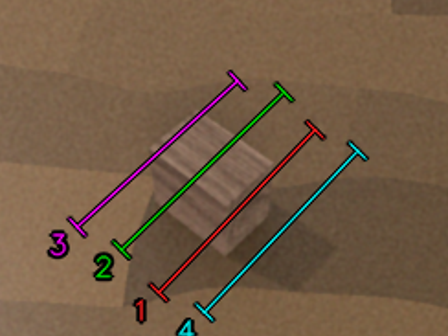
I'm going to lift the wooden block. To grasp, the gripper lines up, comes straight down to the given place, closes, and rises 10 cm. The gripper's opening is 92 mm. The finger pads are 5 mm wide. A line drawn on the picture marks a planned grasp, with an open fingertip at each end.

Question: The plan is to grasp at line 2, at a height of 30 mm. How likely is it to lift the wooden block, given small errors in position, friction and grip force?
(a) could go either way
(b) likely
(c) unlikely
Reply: b
